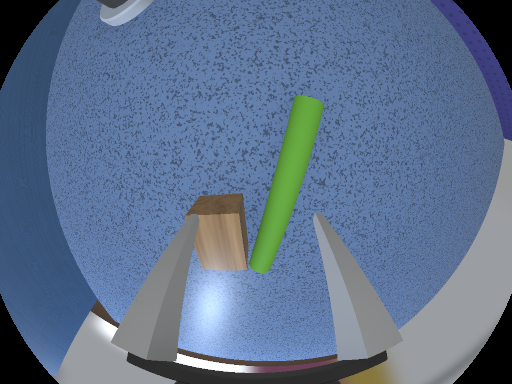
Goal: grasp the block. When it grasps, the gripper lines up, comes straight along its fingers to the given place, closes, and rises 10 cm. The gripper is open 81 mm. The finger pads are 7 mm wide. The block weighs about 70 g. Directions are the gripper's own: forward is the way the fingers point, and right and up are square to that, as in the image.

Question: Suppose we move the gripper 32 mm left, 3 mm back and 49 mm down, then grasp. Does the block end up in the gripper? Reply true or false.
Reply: false

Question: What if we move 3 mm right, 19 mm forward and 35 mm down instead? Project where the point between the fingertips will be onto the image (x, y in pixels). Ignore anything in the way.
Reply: (260, 229)

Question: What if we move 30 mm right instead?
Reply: (299, 216)

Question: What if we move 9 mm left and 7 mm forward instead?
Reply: (242, 210)

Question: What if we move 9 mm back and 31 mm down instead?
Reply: (256, 253)
